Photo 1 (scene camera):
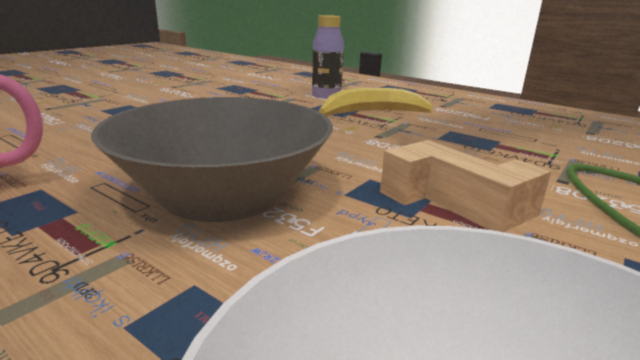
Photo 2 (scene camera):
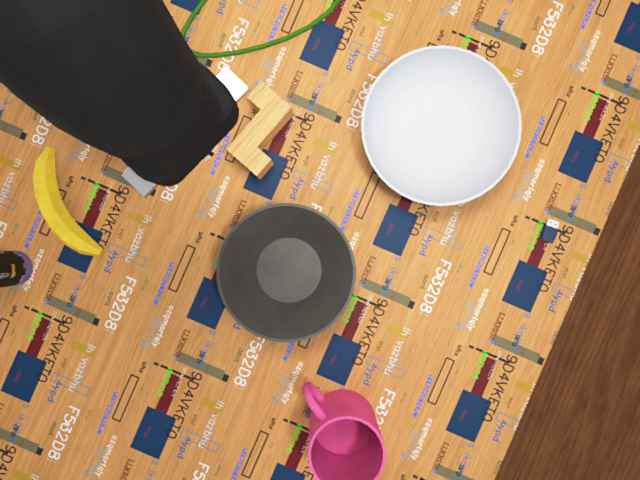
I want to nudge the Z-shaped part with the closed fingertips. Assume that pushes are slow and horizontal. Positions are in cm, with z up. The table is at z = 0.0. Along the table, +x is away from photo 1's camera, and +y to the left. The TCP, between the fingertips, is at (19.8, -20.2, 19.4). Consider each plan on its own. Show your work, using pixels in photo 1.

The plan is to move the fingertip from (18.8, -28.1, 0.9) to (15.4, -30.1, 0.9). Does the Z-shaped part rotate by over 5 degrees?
Center of mass: (460, 182)
Path: (484, 179) to (527, 199)
Looking along the push, its line passes 3.7 cm left of the center of mass.
Pushing on the left turns it clockwise.
Answer: Yes.

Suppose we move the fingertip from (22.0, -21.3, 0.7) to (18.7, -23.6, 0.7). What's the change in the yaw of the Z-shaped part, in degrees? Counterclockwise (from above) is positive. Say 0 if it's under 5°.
Center of mass: (460, 182)
Path: (391, 164) to (427, 181)
The line of the push goes through the center of mass.
That leaves almost no lever to turn it.
Answer: 0

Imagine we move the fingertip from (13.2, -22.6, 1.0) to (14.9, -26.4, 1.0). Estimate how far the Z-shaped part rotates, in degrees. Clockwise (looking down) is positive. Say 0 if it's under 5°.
Center of mass: (460, 182)
Path: (431, 209) to (479, 199)
Looking along the push, its line passes 1.7 cm right of the center of mass.
Pushing on the right turns it counterclockwise.
Answer: -21

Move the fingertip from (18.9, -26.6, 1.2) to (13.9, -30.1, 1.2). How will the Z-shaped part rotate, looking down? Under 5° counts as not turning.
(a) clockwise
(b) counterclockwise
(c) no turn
Center of mass: (460, 182)
Path: (465, 175) to (539, 206)
Looking along the push, its line passes 2.5 cm left of the center of mass.
Pushing on the left turns it clockwise.
Answer: a

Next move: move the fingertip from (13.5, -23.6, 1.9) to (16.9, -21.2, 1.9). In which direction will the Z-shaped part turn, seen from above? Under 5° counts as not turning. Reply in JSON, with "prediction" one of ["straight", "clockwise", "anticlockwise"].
Center of mass: (460, 182)
Path: (446, 195) to (401, 174)
Looking along the push, its line passes 3.1 cm left of the center of mass.
Pushing on the left turns it clockwise.
Answer: {"prediction": "clockwise"}

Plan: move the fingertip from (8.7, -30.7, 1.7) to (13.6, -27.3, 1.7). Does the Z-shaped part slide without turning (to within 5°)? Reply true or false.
Center of mass: (460, 182)
Path: (595, 240) to (501, 199)
The line of the push goes through the center of mass.
That leaves almost no lever to turn it.
Answer: true

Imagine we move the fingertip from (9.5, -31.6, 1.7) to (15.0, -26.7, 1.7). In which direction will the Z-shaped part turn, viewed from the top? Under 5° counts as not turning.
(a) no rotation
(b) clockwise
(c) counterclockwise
Center of mass: (460, 182)
Path: (602, 232) to (485, 190)
Looking along the push, its line passes 0.1 cm right of the center of mass.
That leaves almost no lever to turn it.
Answer: a
